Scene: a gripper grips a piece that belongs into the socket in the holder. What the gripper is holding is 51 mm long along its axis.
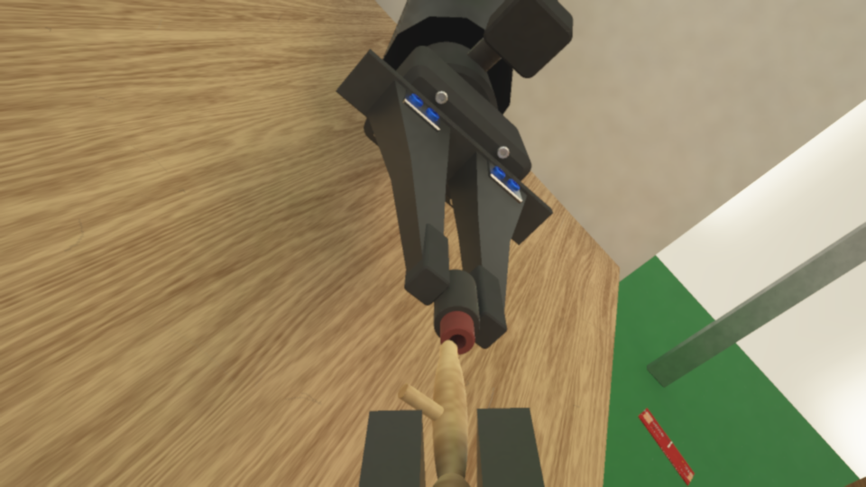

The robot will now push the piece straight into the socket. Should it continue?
Not yet. Tilt the piece's rear end 2.2° toward the camera, pivoting on its tip. Shift the piece 2.0 mm right and 4.8 mm away from the camera. Then guide it straight in.
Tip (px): (448, 344)
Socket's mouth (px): (457, 341)
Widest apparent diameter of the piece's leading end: 11 px
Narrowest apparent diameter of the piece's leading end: 9 px
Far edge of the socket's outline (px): (457, 349)
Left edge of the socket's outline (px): (448, 342)
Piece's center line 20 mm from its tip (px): (449, 413)
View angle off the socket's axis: 34.7°
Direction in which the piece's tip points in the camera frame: [0.00, -0.47, 0.88]
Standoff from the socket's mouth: 7.9 mm
